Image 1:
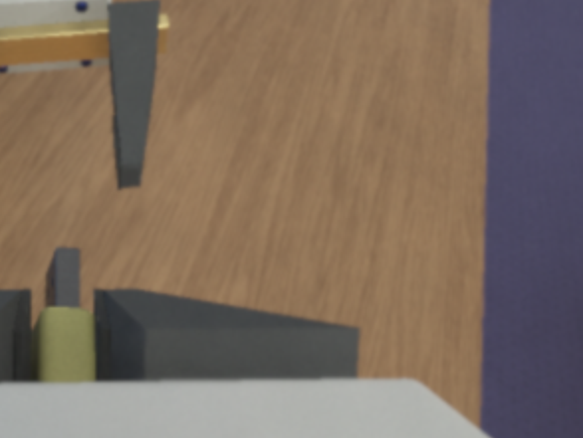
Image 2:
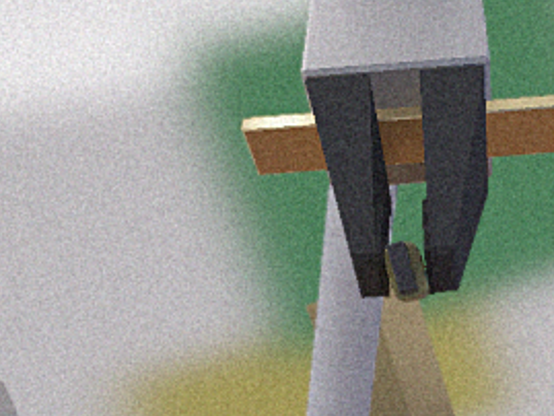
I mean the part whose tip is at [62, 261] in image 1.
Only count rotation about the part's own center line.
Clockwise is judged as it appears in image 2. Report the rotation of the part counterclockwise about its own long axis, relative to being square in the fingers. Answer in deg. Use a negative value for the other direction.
11

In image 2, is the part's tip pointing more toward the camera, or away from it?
toward

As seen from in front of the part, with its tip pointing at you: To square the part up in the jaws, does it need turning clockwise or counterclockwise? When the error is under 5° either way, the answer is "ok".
clockwise

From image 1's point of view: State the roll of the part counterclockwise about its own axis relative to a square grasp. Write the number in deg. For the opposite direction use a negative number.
-11
